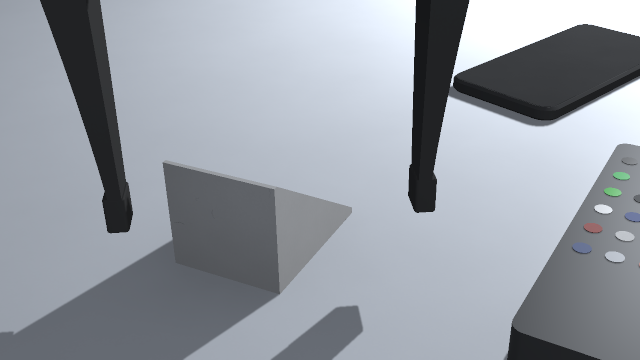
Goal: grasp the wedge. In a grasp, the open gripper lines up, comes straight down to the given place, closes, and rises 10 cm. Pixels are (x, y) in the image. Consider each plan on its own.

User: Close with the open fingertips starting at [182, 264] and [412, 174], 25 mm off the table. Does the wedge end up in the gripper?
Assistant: No.

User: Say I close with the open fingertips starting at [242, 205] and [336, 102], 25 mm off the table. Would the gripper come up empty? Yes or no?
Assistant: Yes
